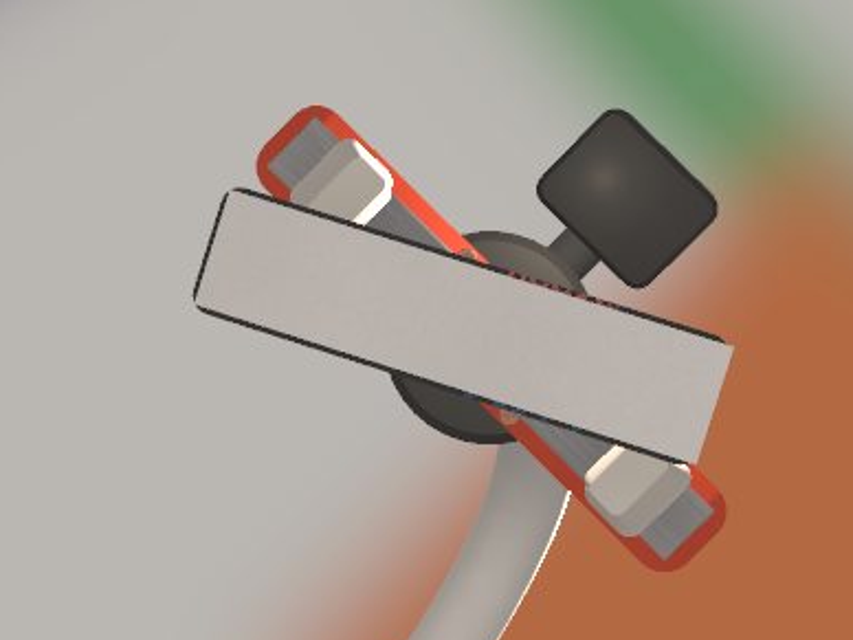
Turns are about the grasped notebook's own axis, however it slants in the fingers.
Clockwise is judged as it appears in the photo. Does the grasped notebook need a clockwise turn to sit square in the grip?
Yes

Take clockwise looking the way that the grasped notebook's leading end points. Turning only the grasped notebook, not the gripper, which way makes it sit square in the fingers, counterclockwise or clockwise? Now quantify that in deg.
27° counterclockwise
